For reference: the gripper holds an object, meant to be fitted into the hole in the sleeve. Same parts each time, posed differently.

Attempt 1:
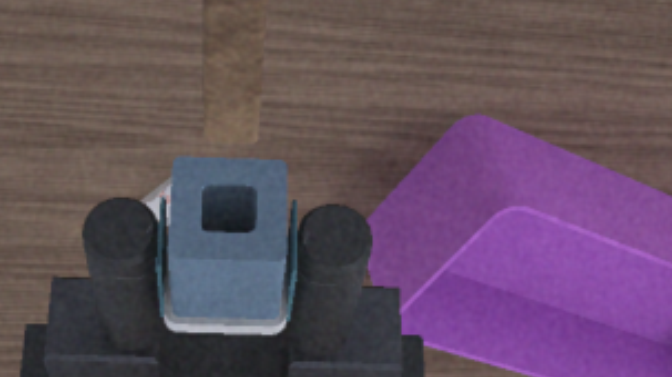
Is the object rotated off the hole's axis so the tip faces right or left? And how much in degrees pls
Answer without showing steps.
0 degrees
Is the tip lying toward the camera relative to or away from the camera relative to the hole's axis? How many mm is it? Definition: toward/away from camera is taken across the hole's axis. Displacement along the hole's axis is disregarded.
0.0 mm
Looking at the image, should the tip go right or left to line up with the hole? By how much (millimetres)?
0.0 mm
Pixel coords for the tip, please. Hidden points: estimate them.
(231, 121)
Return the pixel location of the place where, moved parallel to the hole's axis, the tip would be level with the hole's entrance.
(228, 207)
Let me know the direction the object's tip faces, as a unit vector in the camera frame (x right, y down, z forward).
[-0.03, 0.45, 0.89]

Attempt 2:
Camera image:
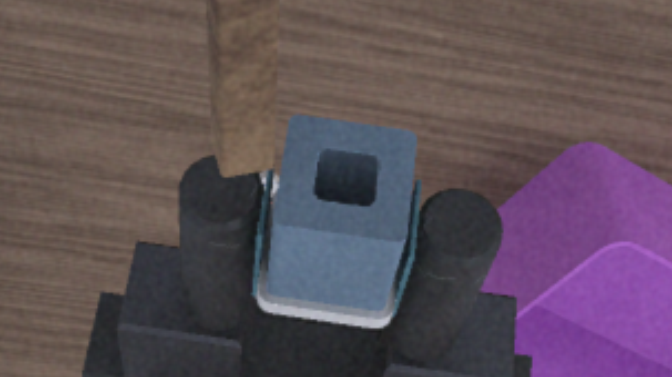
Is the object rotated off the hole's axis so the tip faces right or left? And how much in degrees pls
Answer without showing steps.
Right, 2 degrees
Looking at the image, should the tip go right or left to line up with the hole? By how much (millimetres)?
Right, 16.2 mm
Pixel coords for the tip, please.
(242, 154)
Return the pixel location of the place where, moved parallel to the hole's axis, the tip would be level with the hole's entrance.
(242, 165)
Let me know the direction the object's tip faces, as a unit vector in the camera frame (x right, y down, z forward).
[0.00, 0.55, 0.84]

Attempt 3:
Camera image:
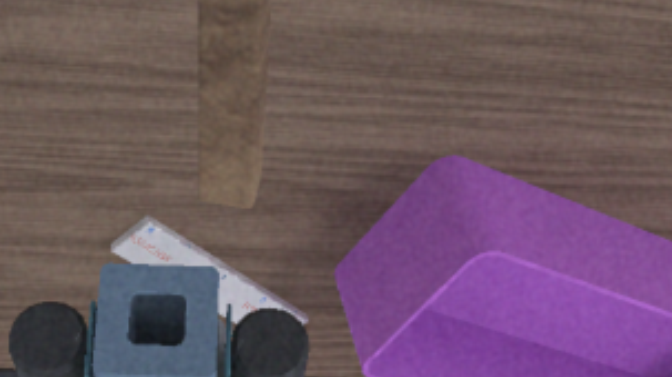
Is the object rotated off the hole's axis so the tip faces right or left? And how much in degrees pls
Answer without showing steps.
Left, 1 degree
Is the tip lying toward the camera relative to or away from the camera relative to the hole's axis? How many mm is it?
Away, 7.2 mm
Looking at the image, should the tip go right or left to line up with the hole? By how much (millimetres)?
Left, 12.1 mm
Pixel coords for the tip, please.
(230, 187)
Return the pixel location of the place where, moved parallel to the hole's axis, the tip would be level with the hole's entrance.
(227, 278)
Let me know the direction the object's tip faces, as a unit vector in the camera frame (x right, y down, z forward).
[-0.03, 0.65, 0.76]
